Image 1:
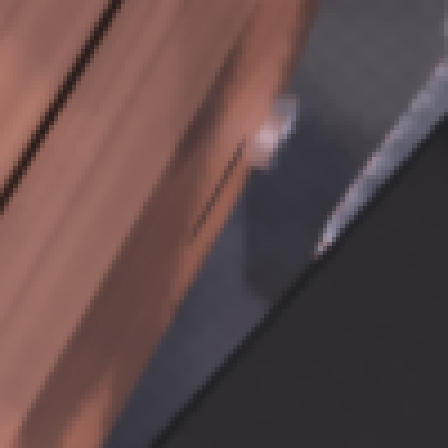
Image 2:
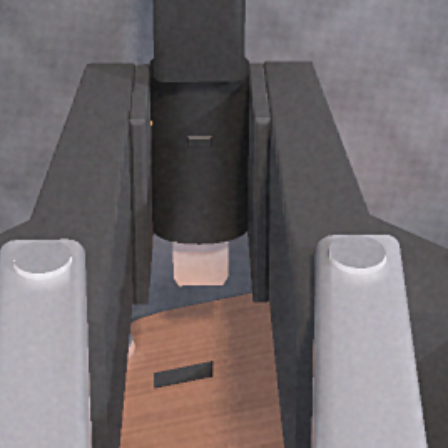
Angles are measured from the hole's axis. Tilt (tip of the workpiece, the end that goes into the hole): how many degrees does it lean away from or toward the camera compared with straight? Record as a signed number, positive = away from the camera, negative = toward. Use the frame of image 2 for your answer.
-2°
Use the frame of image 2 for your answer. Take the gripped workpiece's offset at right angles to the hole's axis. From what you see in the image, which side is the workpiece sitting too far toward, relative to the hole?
The right
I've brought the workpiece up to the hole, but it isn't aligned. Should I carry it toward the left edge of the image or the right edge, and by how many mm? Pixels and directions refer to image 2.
The left edge, 4.9 mm
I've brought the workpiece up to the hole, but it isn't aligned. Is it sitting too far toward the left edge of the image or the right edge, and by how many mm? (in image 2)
The right edge, 4.9 mm
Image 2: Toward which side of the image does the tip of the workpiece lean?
Left
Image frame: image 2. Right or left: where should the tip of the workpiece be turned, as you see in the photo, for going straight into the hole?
right
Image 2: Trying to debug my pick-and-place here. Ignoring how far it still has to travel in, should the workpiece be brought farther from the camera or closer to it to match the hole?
Closer
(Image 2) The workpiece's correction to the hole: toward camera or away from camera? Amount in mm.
Toward camera, 0.7 mm.
